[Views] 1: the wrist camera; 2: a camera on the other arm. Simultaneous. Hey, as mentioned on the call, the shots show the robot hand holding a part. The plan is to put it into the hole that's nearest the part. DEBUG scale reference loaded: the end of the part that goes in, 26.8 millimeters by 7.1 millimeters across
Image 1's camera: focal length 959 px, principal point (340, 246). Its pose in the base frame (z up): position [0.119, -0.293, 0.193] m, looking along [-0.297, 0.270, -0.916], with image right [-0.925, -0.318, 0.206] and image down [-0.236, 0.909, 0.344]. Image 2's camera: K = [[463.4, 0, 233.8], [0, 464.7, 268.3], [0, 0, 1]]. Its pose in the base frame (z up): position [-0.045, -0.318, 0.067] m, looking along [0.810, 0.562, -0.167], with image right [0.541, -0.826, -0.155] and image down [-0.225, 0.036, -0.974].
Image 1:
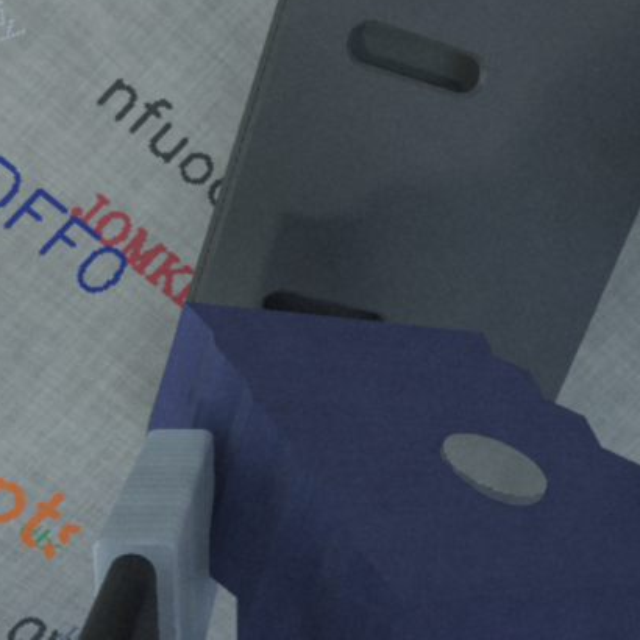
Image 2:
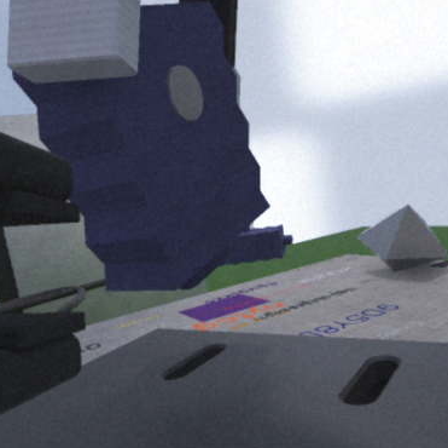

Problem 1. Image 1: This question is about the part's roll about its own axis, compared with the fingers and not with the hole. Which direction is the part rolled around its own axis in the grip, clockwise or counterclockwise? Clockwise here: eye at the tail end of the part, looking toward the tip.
Clockwise
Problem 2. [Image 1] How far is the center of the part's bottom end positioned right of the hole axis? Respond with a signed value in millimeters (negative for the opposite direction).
-7.0
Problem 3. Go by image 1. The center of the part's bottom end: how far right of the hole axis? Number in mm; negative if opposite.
-7.0
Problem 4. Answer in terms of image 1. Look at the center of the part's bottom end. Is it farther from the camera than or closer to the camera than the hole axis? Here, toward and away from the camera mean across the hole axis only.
Closer
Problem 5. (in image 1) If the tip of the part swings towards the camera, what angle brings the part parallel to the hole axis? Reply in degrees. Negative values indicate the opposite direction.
-9
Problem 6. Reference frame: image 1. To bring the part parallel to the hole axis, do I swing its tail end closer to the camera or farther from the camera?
Closer
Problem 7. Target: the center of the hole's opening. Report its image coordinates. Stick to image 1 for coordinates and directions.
(326, 320)
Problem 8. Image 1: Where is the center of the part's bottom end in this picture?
(303, 360)
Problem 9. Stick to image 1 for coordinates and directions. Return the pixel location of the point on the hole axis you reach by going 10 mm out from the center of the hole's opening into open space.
(335, 341)
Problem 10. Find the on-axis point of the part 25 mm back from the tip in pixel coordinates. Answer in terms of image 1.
(367, 437)
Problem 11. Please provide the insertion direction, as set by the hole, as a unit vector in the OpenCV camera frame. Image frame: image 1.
[-0.21, -0.34, 0.92]
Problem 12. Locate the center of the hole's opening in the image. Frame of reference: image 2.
(195, 360)
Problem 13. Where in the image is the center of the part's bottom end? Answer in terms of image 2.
(205, 270)
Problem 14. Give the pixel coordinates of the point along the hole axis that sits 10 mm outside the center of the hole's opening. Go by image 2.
(189, 330)
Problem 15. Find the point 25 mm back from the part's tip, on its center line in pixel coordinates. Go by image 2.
(180, 196)
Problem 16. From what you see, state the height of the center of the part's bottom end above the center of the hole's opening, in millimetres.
26.4
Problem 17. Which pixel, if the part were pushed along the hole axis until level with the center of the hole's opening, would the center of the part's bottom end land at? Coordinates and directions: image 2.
(219, 348)
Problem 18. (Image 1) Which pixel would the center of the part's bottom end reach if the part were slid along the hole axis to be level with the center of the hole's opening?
(280, 301)
